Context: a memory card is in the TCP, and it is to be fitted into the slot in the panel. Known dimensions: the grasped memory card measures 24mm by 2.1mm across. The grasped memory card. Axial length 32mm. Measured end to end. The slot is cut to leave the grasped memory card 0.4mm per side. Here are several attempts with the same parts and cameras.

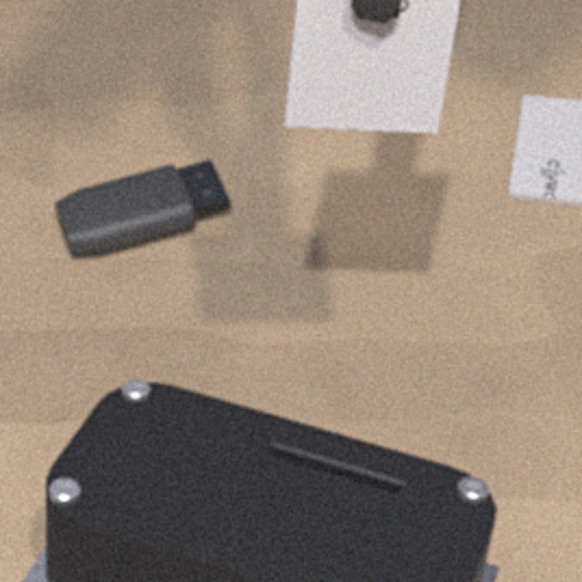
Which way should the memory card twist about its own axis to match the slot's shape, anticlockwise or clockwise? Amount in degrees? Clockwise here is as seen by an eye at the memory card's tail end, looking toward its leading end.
Clockwise, 20.8 deg
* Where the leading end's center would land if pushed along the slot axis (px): (316, 450)
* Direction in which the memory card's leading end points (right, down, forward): [-0.01, 0.79, 0.61]

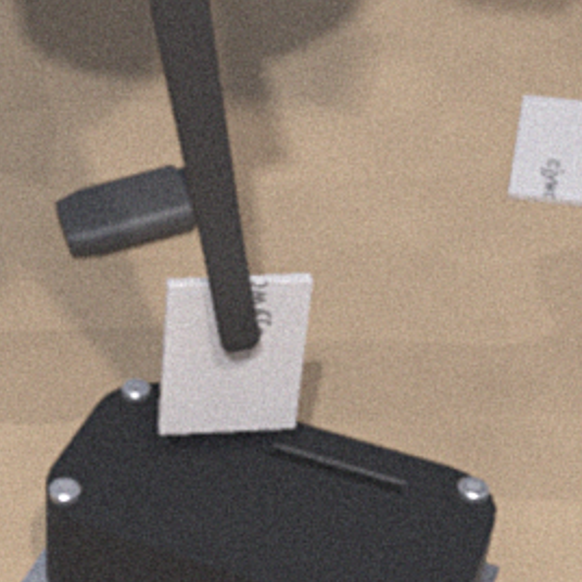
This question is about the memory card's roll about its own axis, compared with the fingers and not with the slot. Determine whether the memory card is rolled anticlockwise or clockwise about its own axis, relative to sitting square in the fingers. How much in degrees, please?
Anticlockwise, 4.0 deg
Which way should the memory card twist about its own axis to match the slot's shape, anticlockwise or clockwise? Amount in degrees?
Clockwise, 29.9 deg
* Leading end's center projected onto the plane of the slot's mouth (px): (222, 475)
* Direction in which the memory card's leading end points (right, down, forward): [-0.01, 0.79, 0.61]

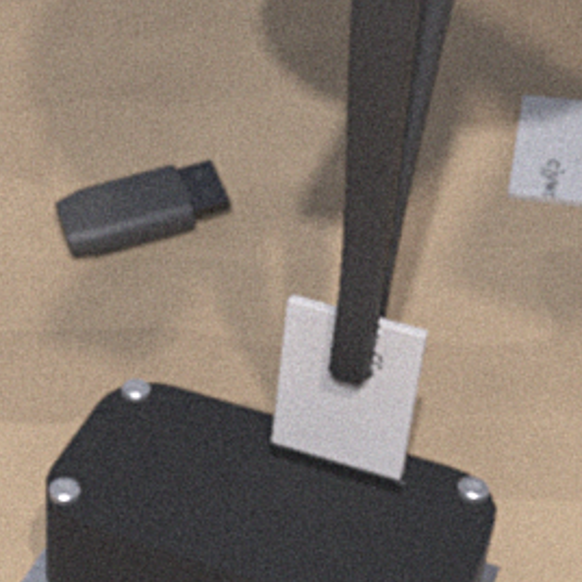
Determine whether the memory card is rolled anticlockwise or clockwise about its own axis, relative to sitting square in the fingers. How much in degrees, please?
0.0 deg
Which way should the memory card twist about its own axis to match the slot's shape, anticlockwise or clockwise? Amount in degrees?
0.0 deg
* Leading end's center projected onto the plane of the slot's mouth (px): (335, 468)
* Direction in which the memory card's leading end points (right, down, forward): [-0.01, 0.79, 0.61]
